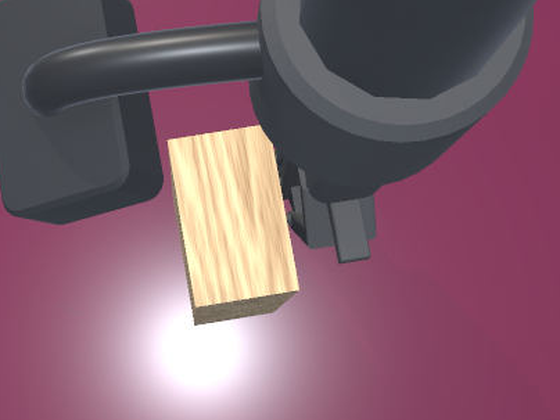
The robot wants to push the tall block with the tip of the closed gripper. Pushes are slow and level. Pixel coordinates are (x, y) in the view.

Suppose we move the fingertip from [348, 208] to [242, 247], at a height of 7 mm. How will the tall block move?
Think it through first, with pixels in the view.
In the view, it goes mostly left.
The center of mass is at [227, 237]. Projected to the push's height, it's at [223, 252].
The push's line passes through the center of mass.
Pushing left, through the center of mass, slides it with almost no turn.
Answer: It slides along with almost no turn.
